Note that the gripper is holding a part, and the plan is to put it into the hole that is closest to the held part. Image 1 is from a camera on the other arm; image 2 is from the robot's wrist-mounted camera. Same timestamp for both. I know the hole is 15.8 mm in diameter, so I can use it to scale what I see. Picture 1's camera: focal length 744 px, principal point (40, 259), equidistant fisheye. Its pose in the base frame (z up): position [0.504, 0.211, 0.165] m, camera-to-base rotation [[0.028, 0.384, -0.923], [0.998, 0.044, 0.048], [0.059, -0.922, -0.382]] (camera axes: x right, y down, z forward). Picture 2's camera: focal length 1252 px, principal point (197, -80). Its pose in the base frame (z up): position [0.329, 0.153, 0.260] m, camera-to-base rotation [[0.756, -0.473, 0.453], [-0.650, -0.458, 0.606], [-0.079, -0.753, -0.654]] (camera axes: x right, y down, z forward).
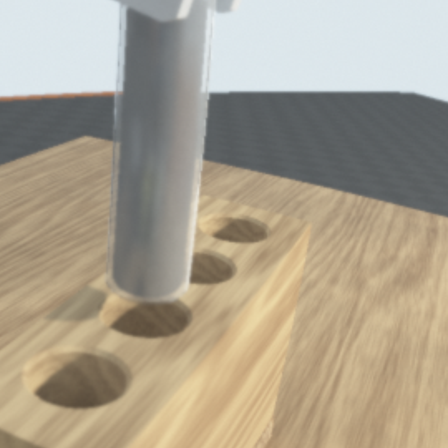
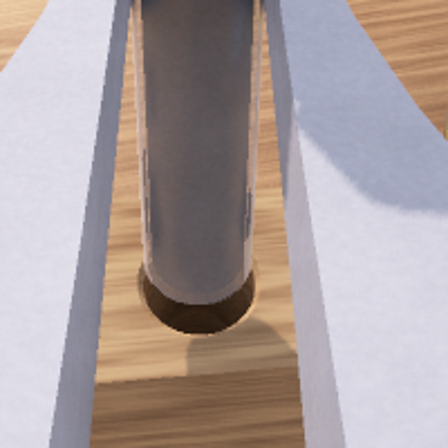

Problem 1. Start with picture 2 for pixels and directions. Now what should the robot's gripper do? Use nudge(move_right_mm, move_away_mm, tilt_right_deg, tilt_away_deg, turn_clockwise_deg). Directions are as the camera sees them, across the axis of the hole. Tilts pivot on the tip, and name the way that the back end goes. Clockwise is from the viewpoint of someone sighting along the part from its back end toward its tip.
nudge(0.2, 0.3, 0, 0, 0)
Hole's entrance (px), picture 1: (145, 312)
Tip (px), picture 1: (146, 286)
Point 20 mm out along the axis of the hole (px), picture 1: (154, 210)
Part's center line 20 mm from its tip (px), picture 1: (155, 180)
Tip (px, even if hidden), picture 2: (197, 261)
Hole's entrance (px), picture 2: (199, 281)
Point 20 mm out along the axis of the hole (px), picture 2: (199, 193)
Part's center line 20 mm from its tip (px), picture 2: (197, 169)
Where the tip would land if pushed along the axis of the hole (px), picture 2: (197, 283)
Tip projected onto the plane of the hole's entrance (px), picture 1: (144, 311)
